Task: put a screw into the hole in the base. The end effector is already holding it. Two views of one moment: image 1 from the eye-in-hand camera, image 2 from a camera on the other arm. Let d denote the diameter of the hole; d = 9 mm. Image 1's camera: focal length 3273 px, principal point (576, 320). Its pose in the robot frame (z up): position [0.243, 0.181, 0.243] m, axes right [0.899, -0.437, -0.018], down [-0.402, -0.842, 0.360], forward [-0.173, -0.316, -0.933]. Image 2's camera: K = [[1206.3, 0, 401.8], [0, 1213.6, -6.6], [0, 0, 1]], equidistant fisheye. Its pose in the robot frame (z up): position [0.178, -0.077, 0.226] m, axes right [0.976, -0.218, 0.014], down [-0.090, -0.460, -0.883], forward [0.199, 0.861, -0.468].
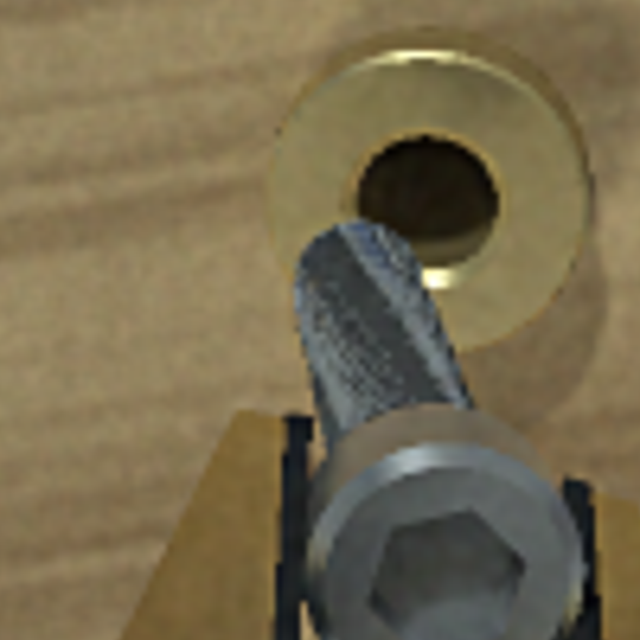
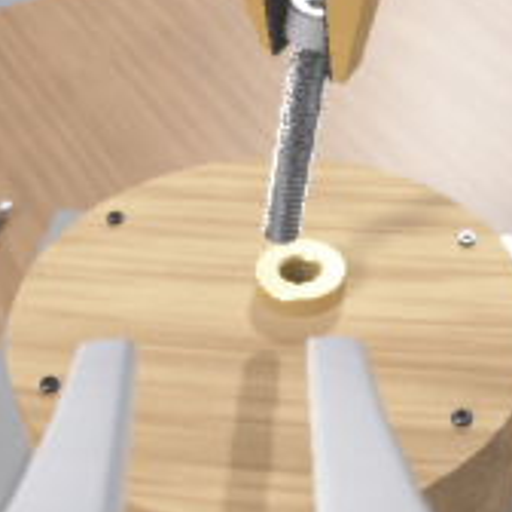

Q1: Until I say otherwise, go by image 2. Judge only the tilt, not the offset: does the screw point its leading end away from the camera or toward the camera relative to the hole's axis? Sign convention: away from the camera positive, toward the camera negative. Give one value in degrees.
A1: -3
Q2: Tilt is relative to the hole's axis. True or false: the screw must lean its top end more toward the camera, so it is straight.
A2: True
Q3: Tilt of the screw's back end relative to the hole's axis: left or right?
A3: right
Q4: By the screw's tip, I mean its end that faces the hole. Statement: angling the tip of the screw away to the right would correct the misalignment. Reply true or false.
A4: true
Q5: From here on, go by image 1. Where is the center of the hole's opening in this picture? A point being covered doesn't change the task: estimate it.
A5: (426, 208)
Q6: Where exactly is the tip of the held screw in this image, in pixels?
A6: (356, 282)
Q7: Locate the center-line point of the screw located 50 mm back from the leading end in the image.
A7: (433, 541)
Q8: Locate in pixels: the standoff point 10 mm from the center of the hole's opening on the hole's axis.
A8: (416, 263)
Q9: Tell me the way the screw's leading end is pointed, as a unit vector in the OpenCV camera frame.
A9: [-0.13, -0.25, 0.96]
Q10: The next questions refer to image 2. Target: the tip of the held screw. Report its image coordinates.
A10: (280, 236)
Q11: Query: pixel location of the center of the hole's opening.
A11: (299, 268)
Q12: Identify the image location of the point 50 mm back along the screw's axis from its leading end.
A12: (315, 31)
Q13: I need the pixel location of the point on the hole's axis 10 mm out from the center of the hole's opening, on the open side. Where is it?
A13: (298, 233)
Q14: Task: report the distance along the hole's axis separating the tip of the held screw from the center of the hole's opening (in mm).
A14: 9.6 mm
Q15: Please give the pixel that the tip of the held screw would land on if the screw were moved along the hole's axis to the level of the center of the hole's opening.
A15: (282, 269)
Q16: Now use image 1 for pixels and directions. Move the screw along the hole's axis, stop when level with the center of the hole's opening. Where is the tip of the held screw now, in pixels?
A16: (368, 228)
